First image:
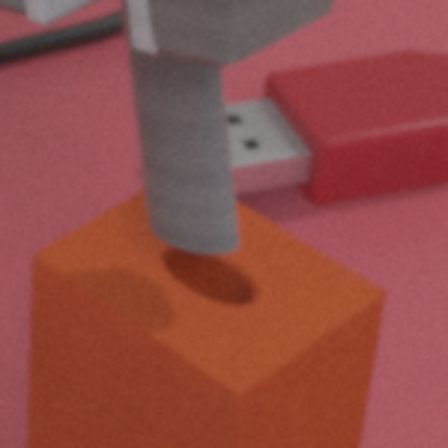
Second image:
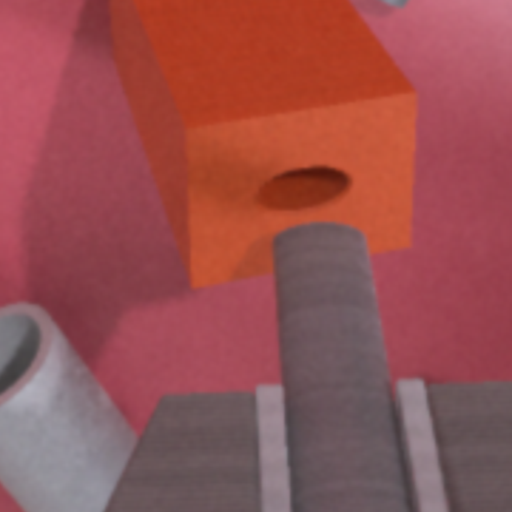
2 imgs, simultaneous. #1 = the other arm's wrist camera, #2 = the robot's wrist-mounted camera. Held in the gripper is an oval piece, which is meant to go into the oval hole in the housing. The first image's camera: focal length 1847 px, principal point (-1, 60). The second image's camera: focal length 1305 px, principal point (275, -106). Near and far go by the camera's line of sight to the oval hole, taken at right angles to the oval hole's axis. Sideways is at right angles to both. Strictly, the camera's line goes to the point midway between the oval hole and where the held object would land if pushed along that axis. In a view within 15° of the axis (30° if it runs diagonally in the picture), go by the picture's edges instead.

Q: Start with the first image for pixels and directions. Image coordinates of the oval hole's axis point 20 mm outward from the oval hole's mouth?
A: (229, 54)
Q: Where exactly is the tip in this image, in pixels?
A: (193, 234)
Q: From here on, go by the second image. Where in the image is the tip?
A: (319, 241)
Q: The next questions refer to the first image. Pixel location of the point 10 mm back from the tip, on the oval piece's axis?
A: (180, 114)
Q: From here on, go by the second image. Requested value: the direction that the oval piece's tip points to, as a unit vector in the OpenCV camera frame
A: [-0.05, -0.38, 0.92]
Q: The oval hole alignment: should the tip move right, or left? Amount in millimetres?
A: right, 0.8 mm
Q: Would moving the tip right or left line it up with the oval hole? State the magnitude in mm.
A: right, 0.8 mm
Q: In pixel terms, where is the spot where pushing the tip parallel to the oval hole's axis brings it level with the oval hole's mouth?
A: (303, 210)
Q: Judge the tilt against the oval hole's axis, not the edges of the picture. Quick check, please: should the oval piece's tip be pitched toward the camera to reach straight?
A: Yes
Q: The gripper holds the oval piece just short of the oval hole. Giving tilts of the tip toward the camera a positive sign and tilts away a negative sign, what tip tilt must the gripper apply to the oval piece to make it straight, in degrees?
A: +5°
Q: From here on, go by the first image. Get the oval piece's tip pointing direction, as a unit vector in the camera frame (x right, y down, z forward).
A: [0.14, 0.91, 0.39]
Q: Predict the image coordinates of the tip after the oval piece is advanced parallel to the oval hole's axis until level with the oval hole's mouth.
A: (189, 283)
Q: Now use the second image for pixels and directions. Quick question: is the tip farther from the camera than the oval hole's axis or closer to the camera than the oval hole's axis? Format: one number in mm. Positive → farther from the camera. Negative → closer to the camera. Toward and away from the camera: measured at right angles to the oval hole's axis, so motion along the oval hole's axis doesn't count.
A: 1.9
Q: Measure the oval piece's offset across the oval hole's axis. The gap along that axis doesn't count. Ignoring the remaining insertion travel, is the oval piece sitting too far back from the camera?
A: Yes.
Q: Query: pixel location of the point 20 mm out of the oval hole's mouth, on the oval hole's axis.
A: (381, 340)
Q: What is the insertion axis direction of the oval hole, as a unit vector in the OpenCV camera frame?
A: [-0.28, -0.37, 0.89]
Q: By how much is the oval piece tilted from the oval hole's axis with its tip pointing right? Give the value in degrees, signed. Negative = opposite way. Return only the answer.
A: 12
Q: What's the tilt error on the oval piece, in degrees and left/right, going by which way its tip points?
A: 12° right
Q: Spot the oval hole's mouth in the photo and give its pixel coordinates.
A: (303, 191)
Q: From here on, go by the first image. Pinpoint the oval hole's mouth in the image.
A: (207, 272)
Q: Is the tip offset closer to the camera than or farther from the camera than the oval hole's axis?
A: closer
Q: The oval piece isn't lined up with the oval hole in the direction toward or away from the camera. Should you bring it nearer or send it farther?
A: Farther
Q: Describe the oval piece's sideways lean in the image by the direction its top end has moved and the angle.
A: Left, 10°
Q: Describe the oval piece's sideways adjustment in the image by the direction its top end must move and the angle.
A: Right, 10°
